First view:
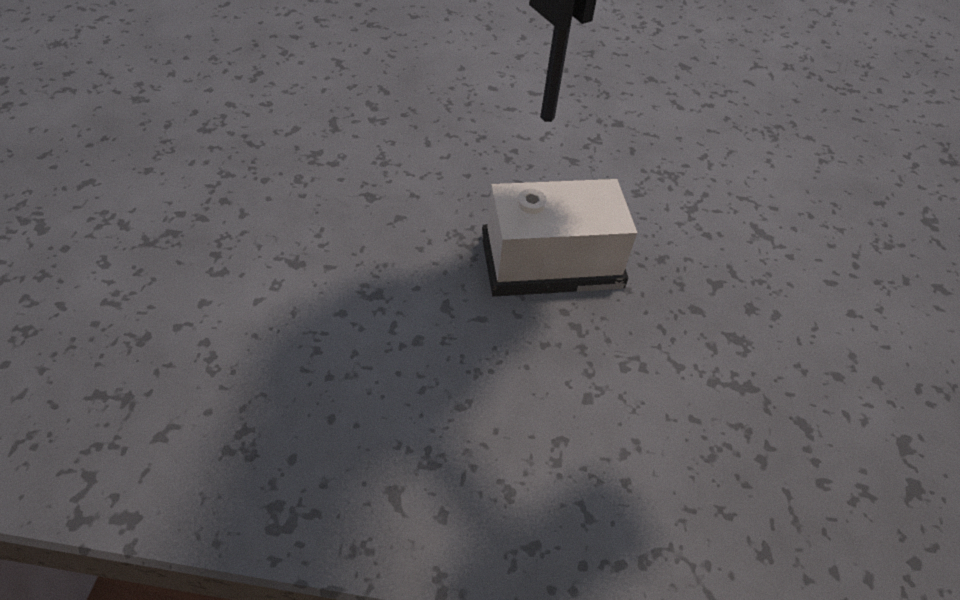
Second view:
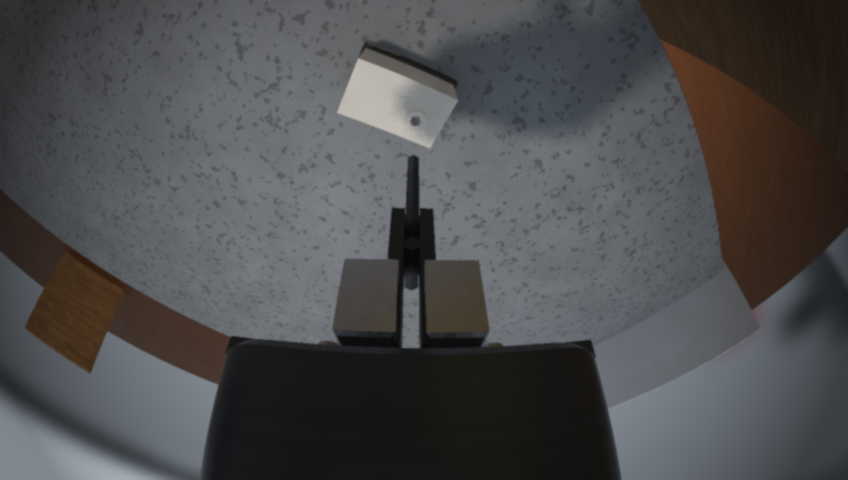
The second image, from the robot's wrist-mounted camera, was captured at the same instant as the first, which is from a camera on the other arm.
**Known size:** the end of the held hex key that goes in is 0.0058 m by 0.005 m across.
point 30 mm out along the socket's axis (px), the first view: (541, 143)
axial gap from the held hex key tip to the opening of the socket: 42.0 mm
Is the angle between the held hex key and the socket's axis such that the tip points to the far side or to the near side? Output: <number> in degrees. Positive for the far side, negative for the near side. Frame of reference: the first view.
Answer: 0.0
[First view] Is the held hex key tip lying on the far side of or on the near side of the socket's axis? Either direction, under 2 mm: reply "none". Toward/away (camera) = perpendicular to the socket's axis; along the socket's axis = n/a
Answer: none
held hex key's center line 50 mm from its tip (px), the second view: (411, 239)
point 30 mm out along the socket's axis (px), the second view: (415, 147)
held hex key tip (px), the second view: (413, 159)
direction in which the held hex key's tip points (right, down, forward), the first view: [-0.06, 0.63, 0.78]
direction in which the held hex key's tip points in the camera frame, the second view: [-0.02, -0.72, 0.69]
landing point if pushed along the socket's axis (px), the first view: (534, 198)
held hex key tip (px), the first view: (547, 118)
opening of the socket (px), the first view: (532, 198)
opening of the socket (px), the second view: (415, 121)
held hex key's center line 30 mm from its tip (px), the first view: (558, 48)
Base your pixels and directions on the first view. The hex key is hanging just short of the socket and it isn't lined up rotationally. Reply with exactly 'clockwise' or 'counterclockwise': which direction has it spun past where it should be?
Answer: counterclockwise
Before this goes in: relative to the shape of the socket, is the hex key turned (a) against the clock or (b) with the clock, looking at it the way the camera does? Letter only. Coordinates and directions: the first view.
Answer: a
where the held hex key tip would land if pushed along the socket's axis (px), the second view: (414, 120)
